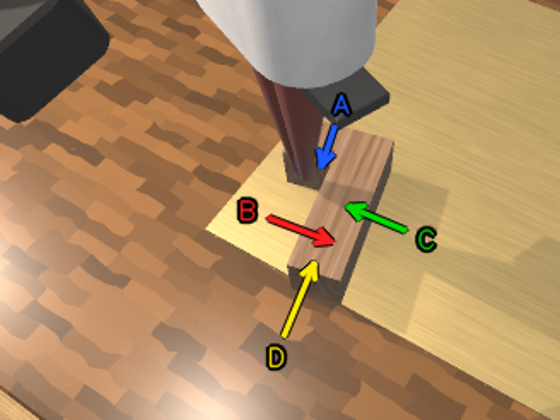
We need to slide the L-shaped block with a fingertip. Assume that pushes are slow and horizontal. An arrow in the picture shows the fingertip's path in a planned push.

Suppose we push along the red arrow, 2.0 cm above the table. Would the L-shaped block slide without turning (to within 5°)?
No.
